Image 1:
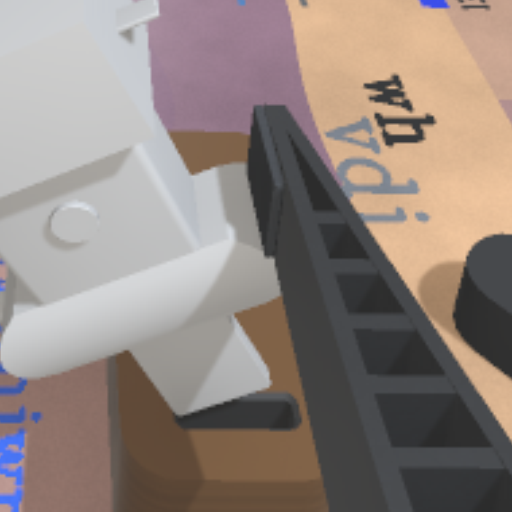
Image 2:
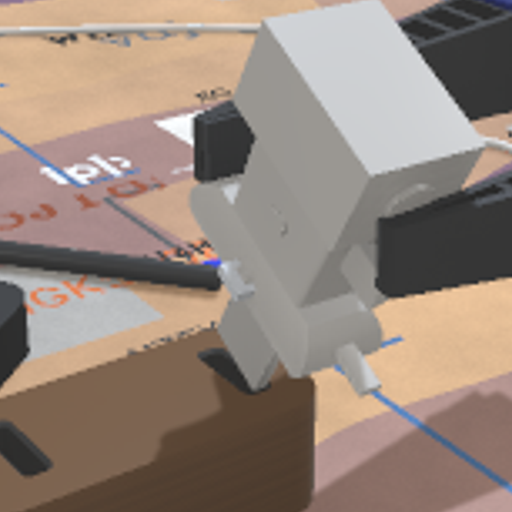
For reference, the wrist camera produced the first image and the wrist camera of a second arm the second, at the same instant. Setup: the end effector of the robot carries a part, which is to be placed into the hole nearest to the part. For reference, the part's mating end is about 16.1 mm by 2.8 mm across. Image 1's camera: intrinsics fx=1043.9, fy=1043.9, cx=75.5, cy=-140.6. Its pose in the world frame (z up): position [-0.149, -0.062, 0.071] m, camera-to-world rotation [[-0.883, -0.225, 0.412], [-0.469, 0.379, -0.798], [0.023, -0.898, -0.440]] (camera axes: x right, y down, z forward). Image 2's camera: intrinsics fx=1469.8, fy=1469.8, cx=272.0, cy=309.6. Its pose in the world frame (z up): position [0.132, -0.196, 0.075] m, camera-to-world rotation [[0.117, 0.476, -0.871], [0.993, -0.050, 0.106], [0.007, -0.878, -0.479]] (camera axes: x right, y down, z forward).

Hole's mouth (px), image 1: (236, 410)
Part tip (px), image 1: (223, 394)
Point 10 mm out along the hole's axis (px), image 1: (242, 367)
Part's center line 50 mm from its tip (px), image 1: (74, 177)
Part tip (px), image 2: (240, 358)
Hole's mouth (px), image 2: (233, 370)
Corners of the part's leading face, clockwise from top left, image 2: (217, 330), (228, 326), (264, 387), (253, 391)
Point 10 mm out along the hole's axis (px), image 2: (233, 327)
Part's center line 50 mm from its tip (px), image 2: (316, 200)
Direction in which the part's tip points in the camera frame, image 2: [-0.28, 0.58, 0.77]
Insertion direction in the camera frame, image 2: [-0.01, 0.88, 0.48]
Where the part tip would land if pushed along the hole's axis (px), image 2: (240, 375)
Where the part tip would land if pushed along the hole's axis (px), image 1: (221, 410)
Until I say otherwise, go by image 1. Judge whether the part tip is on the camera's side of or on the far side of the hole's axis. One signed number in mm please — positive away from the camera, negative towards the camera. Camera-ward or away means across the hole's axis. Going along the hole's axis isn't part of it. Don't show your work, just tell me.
-0.6
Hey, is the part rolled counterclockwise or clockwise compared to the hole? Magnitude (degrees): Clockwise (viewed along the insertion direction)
Clockwise, 1.7°
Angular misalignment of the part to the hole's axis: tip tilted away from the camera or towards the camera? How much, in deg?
Away, 7.8°
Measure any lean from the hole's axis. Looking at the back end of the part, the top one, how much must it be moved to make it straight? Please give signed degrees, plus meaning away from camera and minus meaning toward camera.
+7.8°
